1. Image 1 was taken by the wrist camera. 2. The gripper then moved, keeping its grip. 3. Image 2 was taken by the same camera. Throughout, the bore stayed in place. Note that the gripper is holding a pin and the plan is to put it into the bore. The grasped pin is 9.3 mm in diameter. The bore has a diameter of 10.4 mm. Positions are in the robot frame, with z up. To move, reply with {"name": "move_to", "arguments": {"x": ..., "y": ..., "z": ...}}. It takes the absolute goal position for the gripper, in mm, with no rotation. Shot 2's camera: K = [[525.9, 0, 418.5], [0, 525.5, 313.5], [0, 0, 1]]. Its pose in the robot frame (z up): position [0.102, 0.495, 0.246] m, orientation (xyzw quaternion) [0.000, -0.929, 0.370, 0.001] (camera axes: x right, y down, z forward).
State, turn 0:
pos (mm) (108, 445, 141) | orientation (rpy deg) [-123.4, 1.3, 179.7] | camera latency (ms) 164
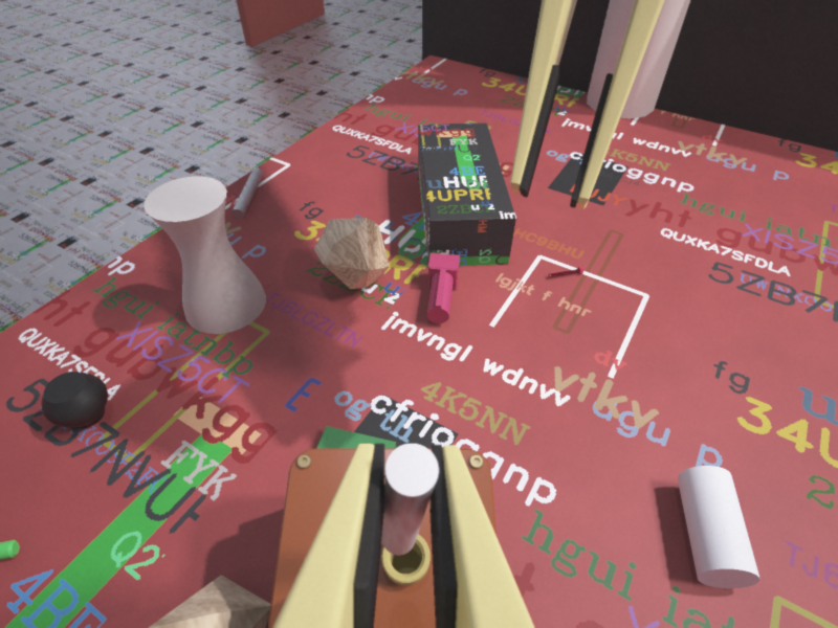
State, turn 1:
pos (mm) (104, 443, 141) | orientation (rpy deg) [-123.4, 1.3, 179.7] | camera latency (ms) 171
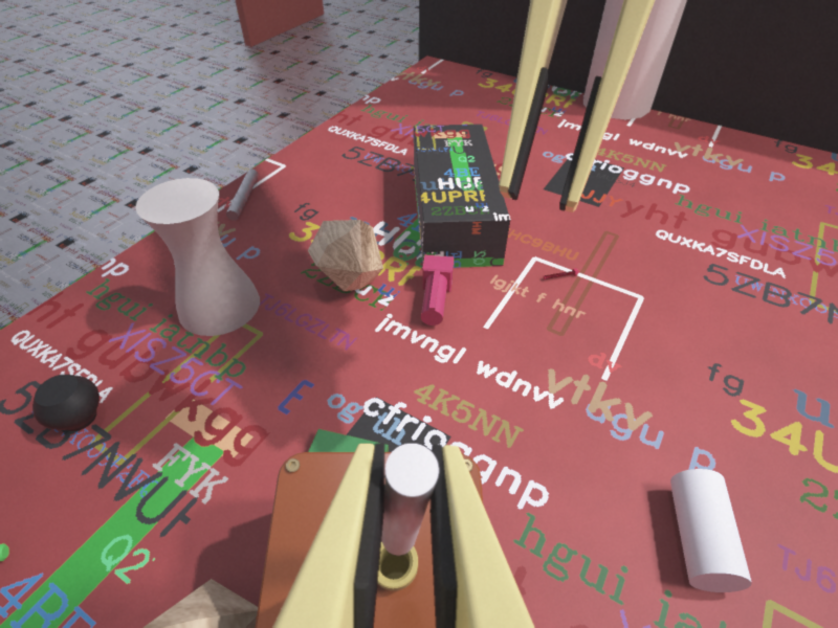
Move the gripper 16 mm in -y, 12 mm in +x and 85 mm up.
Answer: {"name": "move_to", "arguments": {"x": 116, "y": 427, "z": 226}}

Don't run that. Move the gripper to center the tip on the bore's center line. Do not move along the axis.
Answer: {"name": "move_to", "arguments": {"x": 107, "y": 444, "z": 141}}

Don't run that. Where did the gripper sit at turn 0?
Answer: (108, 445, 141)
